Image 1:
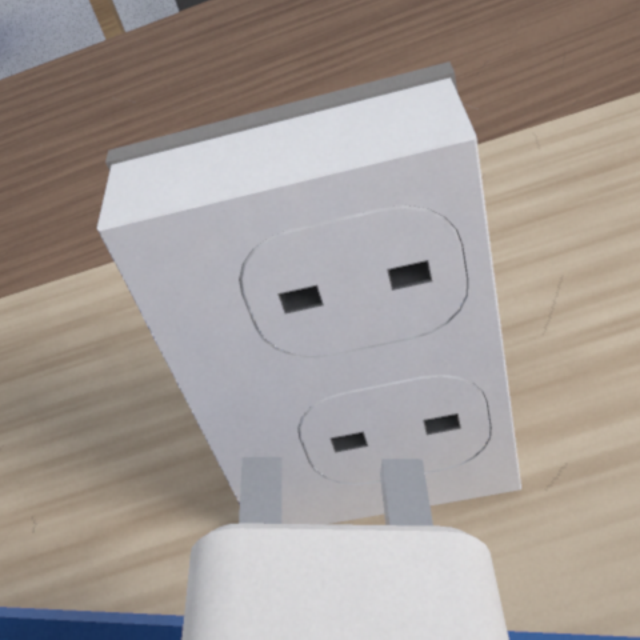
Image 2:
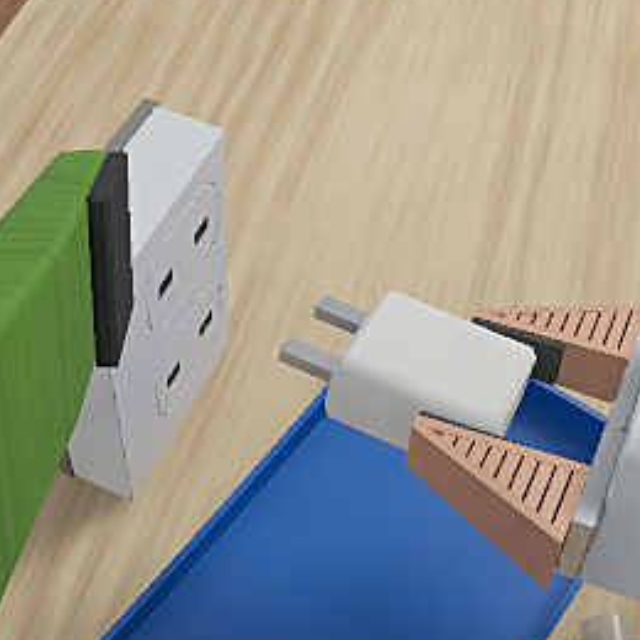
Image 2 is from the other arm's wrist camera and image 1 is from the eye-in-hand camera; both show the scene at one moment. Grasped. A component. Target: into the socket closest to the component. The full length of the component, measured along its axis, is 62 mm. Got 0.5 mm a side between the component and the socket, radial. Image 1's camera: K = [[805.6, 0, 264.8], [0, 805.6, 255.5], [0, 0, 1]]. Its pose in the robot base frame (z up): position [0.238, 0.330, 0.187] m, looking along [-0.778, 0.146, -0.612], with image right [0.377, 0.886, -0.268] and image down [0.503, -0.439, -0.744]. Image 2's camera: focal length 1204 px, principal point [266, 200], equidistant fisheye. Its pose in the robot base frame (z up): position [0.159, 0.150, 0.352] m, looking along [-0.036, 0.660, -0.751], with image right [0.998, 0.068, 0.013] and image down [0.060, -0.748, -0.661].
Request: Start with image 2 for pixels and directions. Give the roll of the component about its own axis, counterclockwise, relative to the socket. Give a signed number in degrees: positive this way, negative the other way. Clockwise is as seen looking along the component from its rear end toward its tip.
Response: -16
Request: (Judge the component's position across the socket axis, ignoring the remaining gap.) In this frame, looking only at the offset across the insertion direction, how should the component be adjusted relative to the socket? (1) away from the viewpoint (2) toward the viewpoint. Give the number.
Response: 1
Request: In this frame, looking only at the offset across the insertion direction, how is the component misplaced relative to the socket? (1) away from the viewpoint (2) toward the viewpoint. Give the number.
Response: 2
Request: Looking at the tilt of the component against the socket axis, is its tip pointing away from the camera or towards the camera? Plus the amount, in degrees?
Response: away, 1°
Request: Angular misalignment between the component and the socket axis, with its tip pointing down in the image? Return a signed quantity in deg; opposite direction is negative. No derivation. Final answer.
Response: -2
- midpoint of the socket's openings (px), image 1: [354, 287]
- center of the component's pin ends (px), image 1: [331, 463]
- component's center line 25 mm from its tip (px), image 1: [340, 618]
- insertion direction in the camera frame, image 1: [-0.02, -0.63, 0.78]
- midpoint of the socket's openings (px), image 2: [183, 257]
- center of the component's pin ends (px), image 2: [300, 326]
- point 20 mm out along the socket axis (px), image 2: [245, 281]
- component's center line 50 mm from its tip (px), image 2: [467, 397]
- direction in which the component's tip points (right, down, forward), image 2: [-0.88, -0.36, 0.30]
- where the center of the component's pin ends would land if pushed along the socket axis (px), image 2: [170, 274]
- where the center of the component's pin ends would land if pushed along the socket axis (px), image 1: [313, 292]
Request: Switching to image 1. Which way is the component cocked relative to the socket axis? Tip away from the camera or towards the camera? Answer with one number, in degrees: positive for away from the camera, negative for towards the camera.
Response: 0
